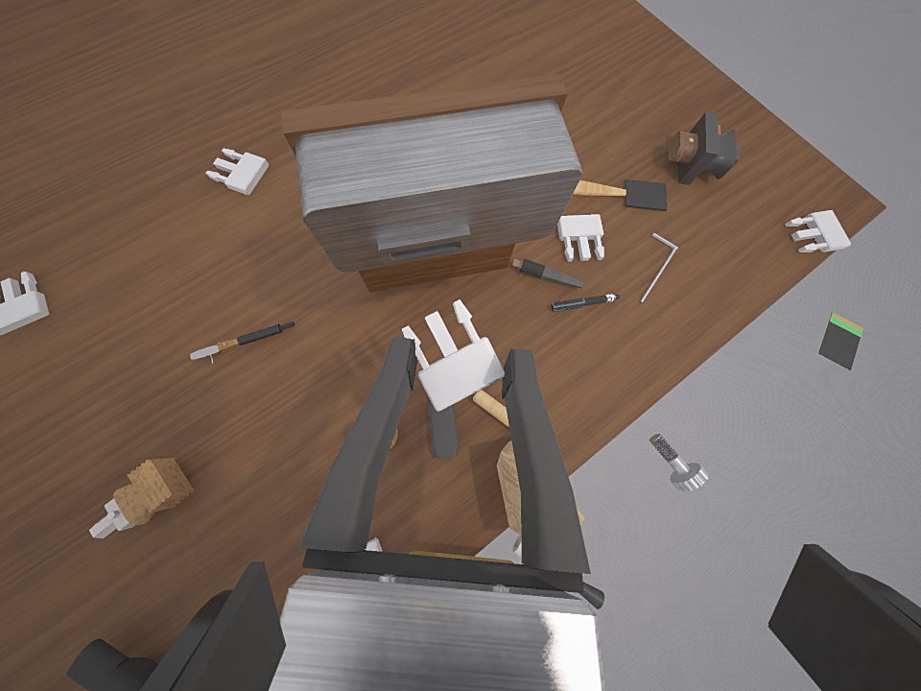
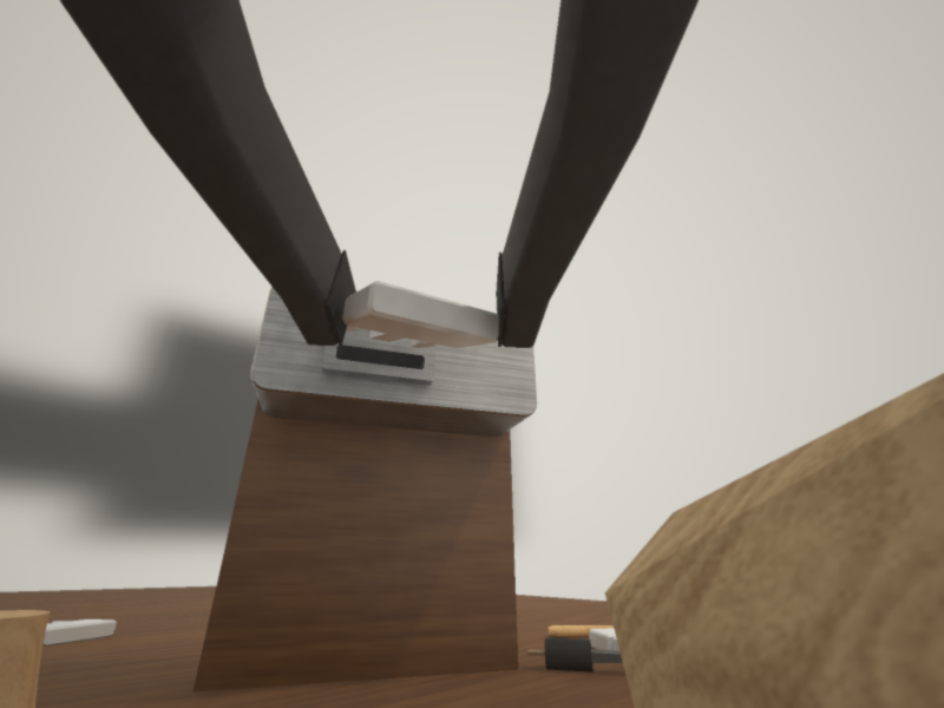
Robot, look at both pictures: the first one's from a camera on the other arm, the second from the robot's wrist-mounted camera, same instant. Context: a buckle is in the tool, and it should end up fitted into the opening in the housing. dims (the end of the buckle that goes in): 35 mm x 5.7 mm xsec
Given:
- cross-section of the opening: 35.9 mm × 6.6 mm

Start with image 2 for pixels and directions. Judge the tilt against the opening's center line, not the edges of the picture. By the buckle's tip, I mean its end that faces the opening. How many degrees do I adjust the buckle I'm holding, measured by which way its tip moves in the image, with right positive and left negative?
19°

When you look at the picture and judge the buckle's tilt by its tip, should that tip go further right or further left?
The tip should go further right.

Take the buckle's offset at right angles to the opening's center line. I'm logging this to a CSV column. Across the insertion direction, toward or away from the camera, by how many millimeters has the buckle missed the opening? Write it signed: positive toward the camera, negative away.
6

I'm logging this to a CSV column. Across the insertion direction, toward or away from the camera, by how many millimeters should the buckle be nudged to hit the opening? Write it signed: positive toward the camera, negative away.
-6

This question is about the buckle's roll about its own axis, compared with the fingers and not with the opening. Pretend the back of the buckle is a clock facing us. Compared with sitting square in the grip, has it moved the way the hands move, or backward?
It has moved the way the hands move, 7°.

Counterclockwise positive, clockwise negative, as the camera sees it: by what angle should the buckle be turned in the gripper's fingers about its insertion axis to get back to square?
7°

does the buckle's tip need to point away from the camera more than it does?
no

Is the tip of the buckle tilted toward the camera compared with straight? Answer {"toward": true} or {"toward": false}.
{"toward": false}

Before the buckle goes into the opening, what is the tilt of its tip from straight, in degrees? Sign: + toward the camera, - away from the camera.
-15°

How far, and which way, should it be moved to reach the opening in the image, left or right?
3 mm right

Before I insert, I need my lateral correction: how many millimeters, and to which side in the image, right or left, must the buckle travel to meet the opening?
3 mm, right

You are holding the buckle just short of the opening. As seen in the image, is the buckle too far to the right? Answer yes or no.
No

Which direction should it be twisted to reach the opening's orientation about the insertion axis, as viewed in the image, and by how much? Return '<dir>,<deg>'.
clockwise,2

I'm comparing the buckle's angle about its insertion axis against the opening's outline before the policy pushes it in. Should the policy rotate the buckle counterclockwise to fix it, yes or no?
No.

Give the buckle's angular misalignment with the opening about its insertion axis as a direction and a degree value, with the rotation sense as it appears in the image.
anticlockwise 2 deg
